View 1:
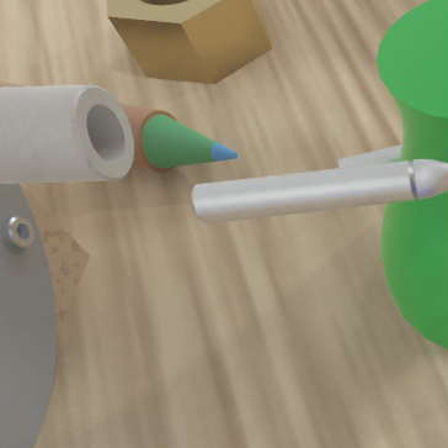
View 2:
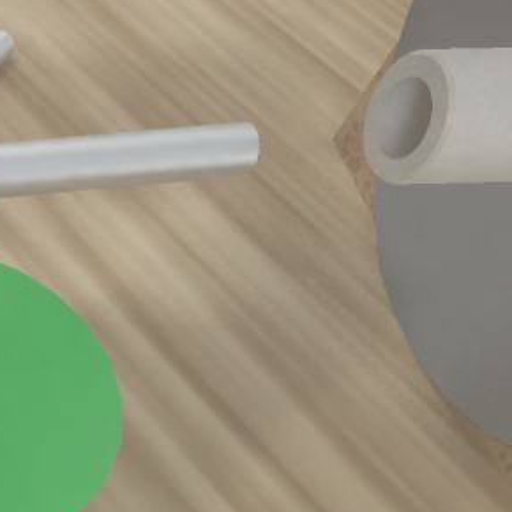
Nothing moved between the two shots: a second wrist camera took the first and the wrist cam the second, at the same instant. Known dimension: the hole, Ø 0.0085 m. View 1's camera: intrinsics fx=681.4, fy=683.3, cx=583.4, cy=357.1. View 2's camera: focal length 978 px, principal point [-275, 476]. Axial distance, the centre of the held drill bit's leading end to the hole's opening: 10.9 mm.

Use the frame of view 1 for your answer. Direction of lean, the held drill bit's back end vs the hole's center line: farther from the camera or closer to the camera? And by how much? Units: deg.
farther, 4°
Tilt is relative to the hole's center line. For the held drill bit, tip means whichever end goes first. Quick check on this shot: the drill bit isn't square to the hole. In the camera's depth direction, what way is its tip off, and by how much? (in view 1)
Toward the camera, 4°
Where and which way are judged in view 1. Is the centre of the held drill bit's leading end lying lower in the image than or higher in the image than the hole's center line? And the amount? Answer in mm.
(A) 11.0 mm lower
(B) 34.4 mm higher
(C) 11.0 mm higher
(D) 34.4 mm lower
A
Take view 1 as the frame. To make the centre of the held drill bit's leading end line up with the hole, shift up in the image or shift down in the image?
up
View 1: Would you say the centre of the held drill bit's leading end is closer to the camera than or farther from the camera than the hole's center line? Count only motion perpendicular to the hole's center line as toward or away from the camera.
farther
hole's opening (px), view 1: [106, 133]
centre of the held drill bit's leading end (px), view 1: [198, 204]
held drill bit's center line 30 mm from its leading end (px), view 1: [388, 183]
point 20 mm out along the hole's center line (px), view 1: [239, 129]
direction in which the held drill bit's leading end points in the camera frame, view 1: [-0.99, 0.13, -0.06]
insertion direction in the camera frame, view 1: [-1.00, 0.03, -0.01]
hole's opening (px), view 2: [403, 118]
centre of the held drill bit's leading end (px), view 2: [247, 149]
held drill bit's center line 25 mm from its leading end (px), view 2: [47, 166]
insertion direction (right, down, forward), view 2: [1.00, -0.03, 0.02]
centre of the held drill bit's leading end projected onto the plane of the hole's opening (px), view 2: [336, 146]
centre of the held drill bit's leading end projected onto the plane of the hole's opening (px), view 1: [129, 206]
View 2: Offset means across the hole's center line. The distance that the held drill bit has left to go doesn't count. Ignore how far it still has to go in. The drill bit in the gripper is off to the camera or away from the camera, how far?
Away from the camera, 10.8 mm.
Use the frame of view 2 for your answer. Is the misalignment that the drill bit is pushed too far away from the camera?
Yes
